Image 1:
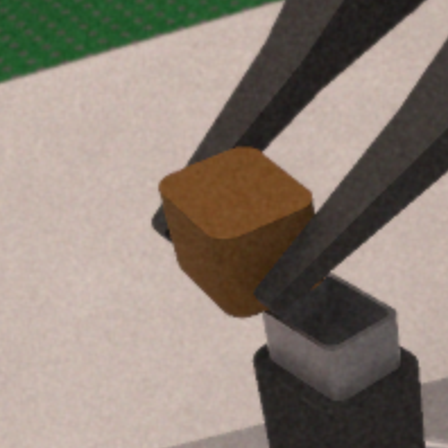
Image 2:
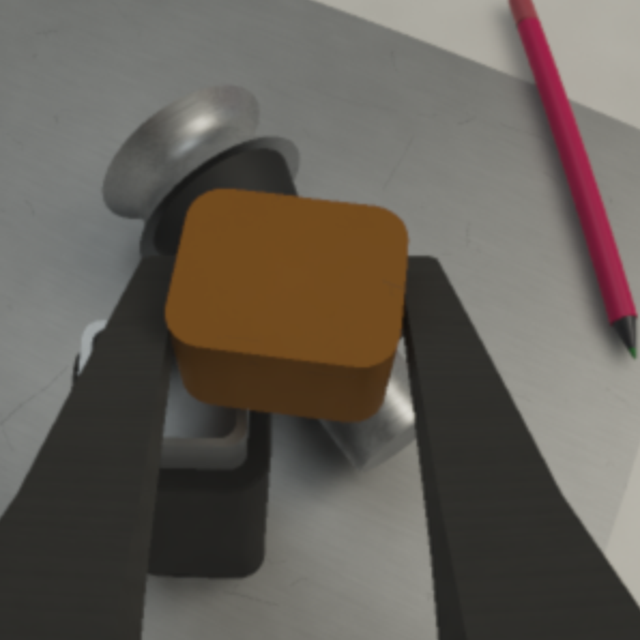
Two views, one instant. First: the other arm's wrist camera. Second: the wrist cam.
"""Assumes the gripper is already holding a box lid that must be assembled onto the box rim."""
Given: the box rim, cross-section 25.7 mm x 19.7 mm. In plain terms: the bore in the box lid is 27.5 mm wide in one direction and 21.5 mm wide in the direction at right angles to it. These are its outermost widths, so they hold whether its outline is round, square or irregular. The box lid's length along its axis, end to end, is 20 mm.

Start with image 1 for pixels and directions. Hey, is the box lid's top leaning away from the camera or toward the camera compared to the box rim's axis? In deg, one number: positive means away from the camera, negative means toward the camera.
-3
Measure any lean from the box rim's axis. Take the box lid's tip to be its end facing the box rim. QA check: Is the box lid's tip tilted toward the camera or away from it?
The tip is tilted 3° away from the camera.
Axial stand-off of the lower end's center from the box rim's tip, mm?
4.4 mm
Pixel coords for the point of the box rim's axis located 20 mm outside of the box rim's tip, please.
[317, 228]
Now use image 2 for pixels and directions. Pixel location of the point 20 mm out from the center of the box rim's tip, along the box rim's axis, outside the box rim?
[149, 329]
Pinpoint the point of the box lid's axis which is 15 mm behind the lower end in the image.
[289, 291]
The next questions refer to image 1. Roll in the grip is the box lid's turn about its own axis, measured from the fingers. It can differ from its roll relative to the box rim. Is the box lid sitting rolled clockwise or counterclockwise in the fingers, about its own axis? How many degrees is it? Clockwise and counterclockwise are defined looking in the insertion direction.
Clockwise, 8 degrees
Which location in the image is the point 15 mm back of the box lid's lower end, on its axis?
[238, 211]
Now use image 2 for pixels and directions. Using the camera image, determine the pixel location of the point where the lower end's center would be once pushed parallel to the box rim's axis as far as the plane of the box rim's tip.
[288, 350]
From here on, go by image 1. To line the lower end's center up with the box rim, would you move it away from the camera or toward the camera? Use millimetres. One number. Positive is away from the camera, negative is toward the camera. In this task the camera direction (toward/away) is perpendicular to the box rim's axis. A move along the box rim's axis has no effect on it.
-12.8
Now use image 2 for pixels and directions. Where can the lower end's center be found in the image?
[289, 339]
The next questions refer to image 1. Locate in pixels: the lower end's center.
[250, 269]
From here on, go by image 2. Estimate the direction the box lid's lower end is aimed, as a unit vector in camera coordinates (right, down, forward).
[0.00, 0.52, 0.86]
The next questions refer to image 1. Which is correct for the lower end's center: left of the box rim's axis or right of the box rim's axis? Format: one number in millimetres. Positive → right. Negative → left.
-15.1
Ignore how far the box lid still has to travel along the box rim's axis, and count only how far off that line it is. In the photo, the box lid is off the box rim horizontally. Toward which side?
The left side
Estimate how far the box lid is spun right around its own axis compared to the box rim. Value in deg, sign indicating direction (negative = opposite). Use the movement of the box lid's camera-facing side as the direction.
-8
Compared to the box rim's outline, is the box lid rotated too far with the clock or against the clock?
with
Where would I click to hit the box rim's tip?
[328, 309]
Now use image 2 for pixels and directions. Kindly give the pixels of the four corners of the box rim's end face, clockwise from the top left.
[83, 319], [248, 323], [246, 446], [72, 441]
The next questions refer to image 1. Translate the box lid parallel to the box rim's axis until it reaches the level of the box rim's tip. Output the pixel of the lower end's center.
[253, 286]
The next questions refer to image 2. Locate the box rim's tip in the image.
[162, 381]
